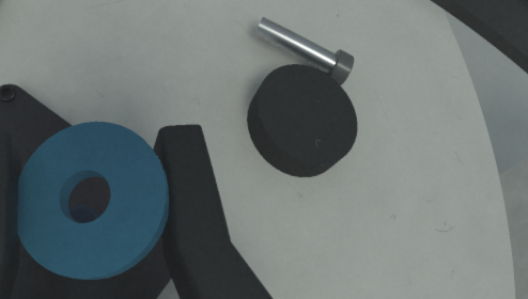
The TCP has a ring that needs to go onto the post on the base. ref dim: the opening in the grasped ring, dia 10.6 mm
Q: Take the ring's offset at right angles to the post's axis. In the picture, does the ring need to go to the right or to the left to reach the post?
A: It needs to go to the left.
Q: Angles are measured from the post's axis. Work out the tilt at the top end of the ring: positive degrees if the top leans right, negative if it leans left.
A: -21.2°
